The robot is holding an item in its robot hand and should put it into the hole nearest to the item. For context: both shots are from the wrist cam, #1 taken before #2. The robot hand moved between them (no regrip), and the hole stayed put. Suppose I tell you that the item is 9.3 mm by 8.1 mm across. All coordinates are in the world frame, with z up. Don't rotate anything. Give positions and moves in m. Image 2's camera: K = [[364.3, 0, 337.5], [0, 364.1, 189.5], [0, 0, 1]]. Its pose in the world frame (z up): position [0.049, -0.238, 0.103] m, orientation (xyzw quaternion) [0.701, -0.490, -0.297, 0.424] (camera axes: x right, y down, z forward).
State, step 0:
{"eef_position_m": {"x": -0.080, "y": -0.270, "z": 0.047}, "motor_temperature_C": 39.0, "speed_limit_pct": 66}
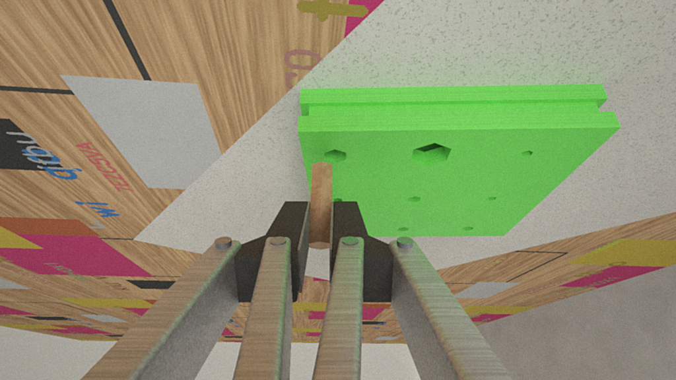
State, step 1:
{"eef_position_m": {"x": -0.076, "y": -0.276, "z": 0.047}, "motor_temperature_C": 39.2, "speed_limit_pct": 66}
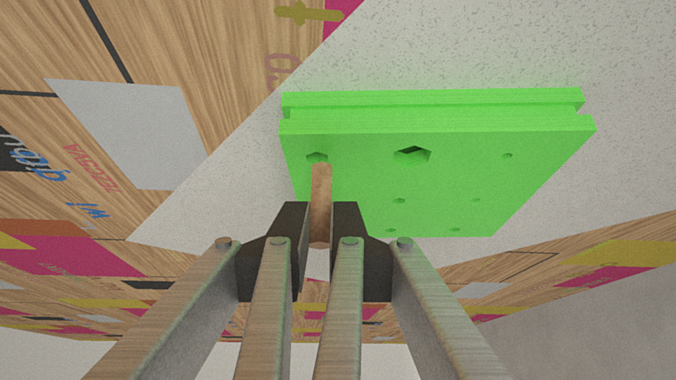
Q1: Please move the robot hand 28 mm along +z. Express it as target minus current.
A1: {"x": 0.000, "y": 0.000, "z": 0.028}
